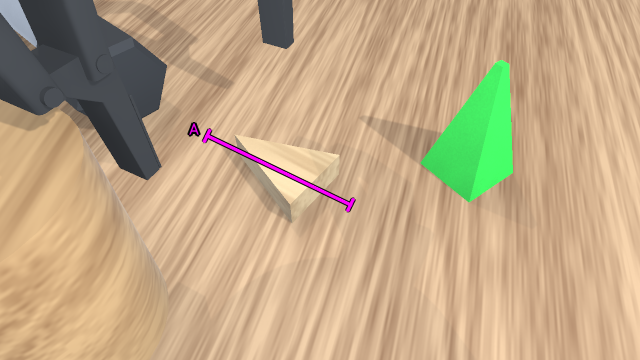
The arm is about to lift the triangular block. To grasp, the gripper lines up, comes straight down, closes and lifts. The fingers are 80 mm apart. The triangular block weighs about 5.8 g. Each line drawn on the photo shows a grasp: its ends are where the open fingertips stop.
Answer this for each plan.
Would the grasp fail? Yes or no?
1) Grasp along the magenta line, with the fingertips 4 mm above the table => No
